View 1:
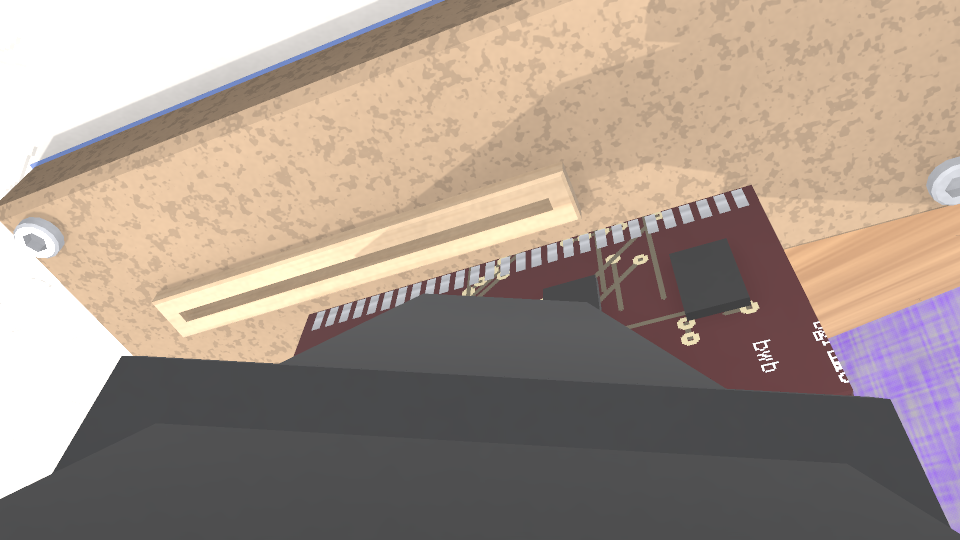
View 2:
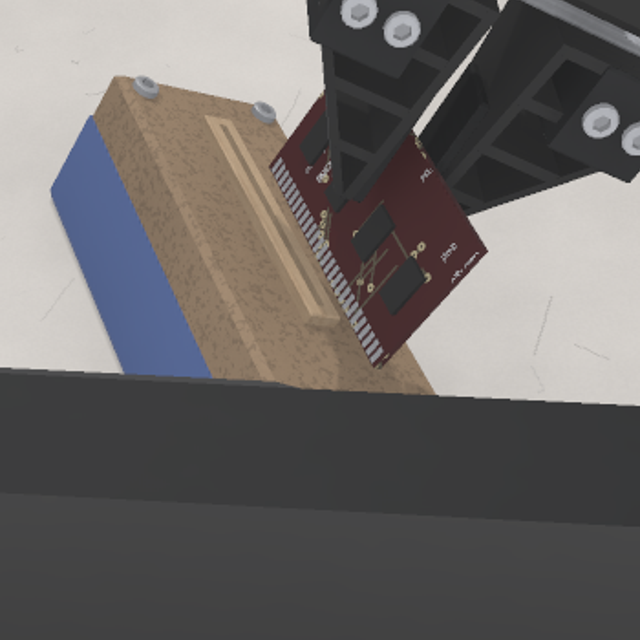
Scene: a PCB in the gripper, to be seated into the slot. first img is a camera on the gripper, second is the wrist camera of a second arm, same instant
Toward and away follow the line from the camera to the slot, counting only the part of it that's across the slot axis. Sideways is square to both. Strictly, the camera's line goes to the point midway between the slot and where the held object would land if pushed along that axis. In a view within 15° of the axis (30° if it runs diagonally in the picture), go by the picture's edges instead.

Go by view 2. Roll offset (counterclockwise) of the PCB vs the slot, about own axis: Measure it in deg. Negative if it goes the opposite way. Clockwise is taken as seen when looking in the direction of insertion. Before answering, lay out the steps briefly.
Across its leading end, its midline runs from (272, 170) to (374, 366)
Matched to the slot, that would run from (271, 170) to (375, 366)
So it's rolled about 1° clockwise
Final answer: -1
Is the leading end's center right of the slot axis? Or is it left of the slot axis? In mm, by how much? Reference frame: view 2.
15.1 mm right
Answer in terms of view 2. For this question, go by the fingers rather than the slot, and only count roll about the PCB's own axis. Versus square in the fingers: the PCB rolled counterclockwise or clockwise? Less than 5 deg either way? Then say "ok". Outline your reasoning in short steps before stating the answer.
Across its leading end, its midline runs from (272, 170) to (374, 366)
Square in the fingers, that would run from (315, 186) to (326, 351)
So it's rolled about 23° counterclockwise
Final answer: counterclockwise
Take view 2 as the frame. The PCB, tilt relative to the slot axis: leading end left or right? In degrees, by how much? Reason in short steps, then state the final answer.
Leading end at (320, 262)
30 mm back along its center line: (410, 150)
If it were straight, that would be at (405, 147)
The difference has a component of 5.9 px right
At about 5.32 px/mm, that's 5.9 / 5.32 = 1.1 mm
Its tail end leans asin(1.1 / 30) = 2° that way, so its leading end points left
Final answer: 2 deg left
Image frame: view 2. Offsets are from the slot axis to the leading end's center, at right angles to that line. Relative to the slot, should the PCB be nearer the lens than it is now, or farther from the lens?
Farther
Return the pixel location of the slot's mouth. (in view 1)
(352, 265)
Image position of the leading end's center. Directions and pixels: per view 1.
(514, 258)
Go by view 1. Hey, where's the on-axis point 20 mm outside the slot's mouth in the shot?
(318, 371)
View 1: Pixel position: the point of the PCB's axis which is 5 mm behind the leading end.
(513, 283)
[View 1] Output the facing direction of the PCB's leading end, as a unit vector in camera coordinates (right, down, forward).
[0.04, -0.60, 0.80]
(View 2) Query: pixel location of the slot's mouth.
(269, 210)
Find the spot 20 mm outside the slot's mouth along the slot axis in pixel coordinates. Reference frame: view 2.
(318, 138)
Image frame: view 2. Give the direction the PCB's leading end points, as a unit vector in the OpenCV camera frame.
[-0.45, 0.61, 0.65]
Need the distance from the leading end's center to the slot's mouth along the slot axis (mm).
6.6
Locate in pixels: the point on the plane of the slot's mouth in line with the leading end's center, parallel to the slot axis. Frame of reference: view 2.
(303, 285)
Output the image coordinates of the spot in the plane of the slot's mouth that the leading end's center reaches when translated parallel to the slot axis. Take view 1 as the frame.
(515, 228)
